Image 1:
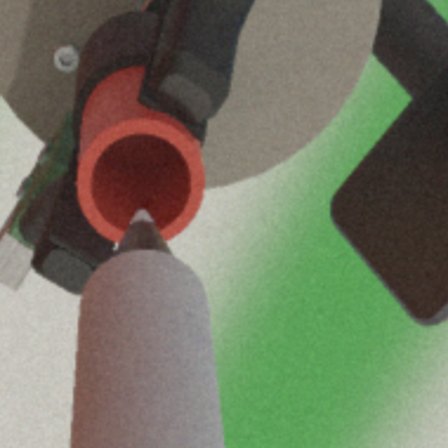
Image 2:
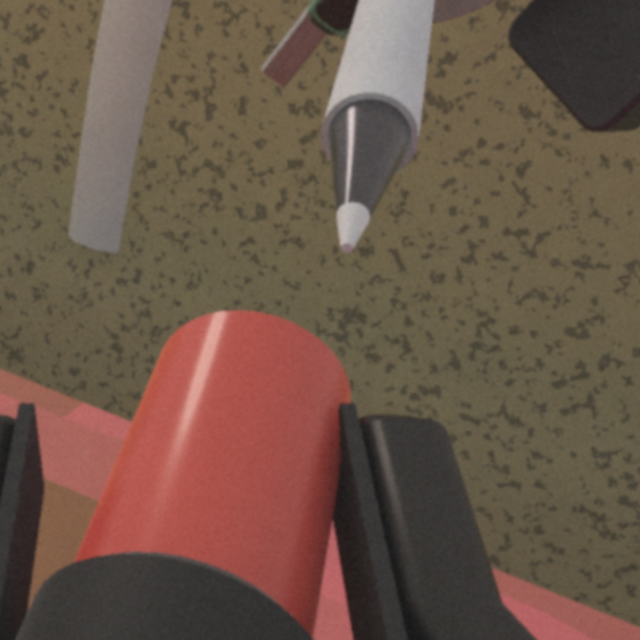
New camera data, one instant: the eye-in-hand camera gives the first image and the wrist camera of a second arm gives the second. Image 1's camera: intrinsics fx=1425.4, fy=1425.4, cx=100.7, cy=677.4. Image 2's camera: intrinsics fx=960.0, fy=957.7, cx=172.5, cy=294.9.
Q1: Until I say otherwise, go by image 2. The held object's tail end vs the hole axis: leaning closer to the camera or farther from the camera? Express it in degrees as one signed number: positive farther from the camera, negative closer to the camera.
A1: 0
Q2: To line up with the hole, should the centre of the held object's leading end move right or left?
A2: left
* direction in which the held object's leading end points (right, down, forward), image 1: [0.01, -0.61, 0.79]
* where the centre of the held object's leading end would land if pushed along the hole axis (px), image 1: x=139, y=136
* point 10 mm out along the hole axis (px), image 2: x=271, y=320
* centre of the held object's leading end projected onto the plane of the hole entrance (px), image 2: x=309, y=429
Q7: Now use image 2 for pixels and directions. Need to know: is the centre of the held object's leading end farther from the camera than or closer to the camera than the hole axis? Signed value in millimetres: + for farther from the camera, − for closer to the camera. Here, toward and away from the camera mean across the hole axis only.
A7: 3
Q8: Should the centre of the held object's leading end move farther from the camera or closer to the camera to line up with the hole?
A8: closer
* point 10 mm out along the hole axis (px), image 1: x=141, y=210
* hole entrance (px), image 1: x=141, y=185
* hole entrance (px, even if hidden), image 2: x=252, y=389
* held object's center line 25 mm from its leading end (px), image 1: x=143, y=301
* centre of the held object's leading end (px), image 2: x=346, y=248
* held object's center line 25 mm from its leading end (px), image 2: x=367, y=146
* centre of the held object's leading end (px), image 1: x=141, y=215
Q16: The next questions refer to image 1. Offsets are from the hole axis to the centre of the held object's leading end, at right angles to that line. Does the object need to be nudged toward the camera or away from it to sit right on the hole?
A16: Away from it
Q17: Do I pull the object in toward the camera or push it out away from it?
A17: Push it out away from the camera, 6 mm.
